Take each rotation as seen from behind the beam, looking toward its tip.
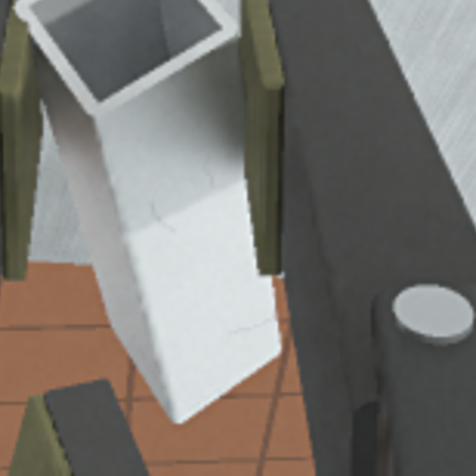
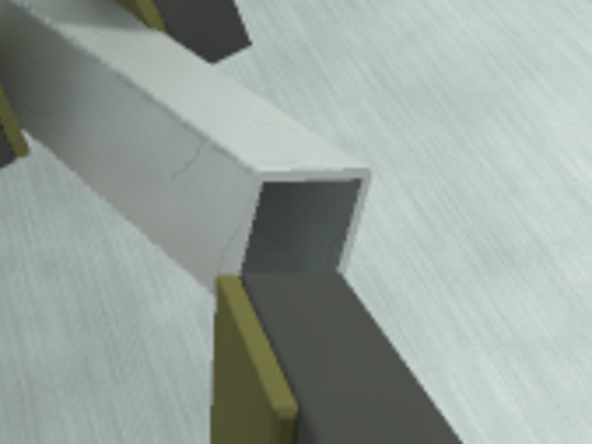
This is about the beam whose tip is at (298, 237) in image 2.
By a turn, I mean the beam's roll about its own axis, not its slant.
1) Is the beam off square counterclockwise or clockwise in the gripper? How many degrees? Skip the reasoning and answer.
counterclockwise, 31 degrees
